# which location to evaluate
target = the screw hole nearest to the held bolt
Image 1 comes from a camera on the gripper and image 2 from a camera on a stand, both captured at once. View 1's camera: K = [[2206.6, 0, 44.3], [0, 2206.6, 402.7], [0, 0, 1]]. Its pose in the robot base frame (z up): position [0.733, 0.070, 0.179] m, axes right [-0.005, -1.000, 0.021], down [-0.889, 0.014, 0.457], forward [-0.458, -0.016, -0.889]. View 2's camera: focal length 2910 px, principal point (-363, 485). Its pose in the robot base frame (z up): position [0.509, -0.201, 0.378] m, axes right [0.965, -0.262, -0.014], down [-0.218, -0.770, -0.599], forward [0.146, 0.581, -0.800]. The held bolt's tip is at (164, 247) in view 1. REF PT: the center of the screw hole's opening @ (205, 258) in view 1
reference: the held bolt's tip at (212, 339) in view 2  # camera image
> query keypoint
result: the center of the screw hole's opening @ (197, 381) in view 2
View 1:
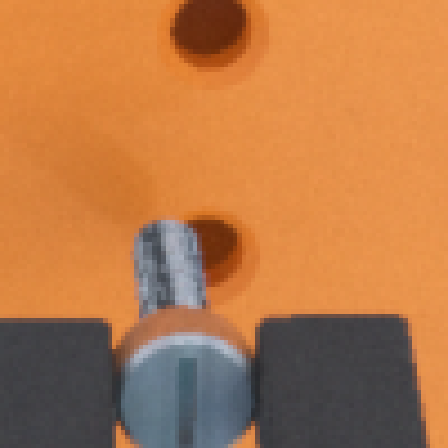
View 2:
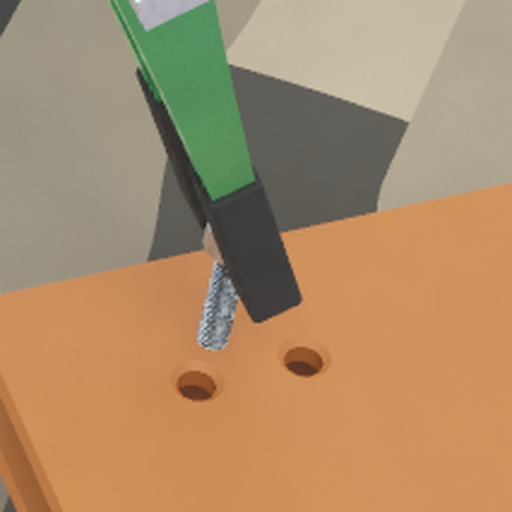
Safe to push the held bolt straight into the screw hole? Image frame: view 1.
No. Move the held bolt 3.0 mm right and 3.8 mm away from the camera. Then guide it straight in.
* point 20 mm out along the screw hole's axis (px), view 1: (230, 371)
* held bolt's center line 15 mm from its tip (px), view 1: (176, 328)
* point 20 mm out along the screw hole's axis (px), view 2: (215, 298)
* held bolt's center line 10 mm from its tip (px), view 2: (222, 297)
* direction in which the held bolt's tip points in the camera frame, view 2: [0.00, 0.62, 0.79]
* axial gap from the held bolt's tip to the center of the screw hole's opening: 5.0 mm
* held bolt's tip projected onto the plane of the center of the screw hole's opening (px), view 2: (207, 359)
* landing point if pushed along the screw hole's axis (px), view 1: (160, 221)

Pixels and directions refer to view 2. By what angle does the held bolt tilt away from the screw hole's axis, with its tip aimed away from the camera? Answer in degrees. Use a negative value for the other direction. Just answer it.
-1
